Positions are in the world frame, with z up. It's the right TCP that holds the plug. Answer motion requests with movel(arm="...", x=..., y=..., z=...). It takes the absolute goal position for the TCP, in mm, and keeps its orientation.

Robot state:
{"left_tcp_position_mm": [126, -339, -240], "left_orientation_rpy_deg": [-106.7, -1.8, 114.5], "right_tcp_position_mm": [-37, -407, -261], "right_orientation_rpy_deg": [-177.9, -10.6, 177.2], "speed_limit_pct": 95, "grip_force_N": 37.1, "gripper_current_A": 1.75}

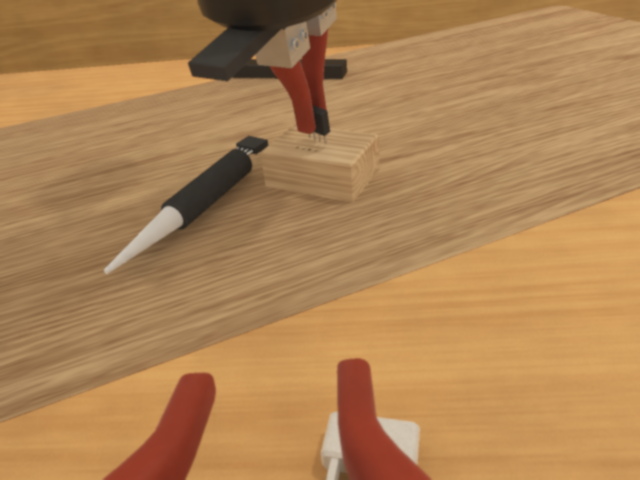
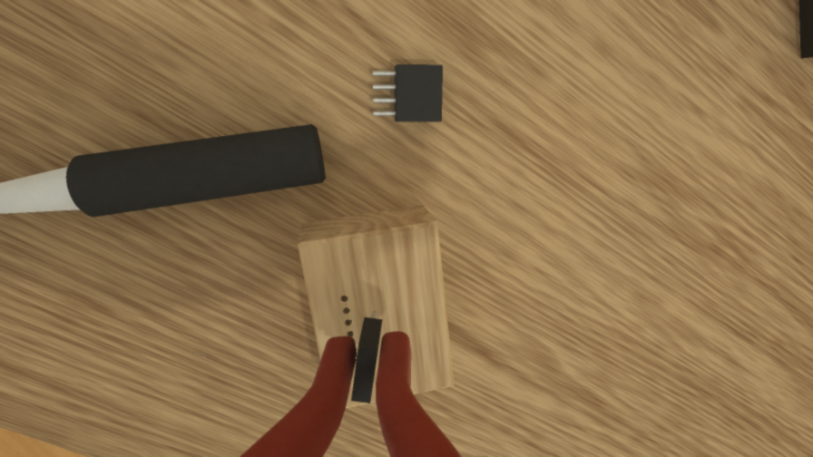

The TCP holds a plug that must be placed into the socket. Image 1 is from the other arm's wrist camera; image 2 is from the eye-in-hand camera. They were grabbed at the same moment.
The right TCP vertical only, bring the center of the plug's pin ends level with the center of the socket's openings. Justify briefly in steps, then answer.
Now at [-37, -407, -261]
Move by [0, 0, -3]
x: -37 + 0 = -37
y: -407 + 0 = -407
z: -261 - 3 = -264
Final answer: movel(arm="right", x=-37, y=-407, z=-264)
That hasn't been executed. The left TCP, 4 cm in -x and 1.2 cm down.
movel(arm="left", x=86, y=-339, z=-252)
